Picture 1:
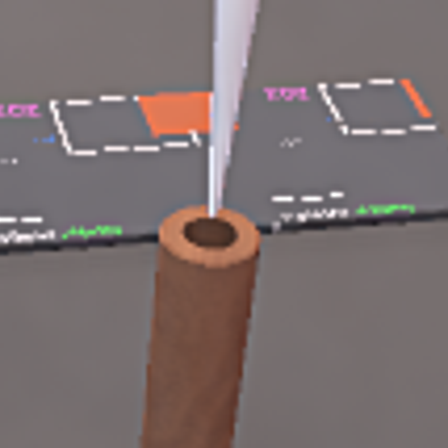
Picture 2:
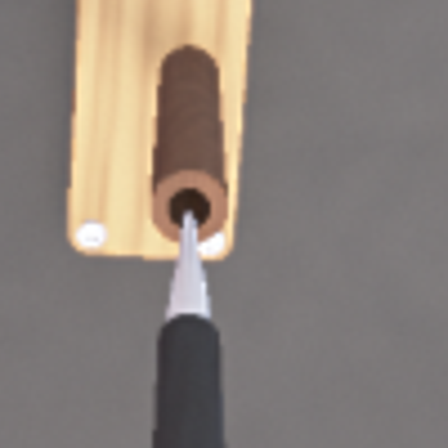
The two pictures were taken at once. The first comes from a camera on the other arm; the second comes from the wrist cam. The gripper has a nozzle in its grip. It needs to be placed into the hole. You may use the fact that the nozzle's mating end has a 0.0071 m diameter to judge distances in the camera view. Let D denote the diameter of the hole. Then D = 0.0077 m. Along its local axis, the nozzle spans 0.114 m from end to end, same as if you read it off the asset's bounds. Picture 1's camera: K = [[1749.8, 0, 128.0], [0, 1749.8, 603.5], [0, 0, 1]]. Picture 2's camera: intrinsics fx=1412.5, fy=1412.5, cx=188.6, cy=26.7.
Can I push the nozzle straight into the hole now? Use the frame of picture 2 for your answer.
Yes. It's lined up and straight, so guide it straight in.
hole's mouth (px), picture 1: (210, 233)
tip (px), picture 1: (212, 213)
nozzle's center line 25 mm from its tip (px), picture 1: (232, 44)
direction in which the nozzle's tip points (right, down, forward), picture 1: [-0.06, 0.69, 0.72]
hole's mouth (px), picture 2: (189, 208)
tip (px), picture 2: (189, 215)
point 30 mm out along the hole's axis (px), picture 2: (189, 281)
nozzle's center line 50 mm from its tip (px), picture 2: (189, 351)
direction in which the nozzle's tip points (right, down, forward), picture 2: [0.00, -0.25, 0.97]
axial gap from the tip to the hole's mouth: 3 mm
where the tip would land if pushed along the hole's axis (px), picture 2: (189, 208)
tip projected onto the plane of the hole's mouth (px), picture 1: (210, 233)
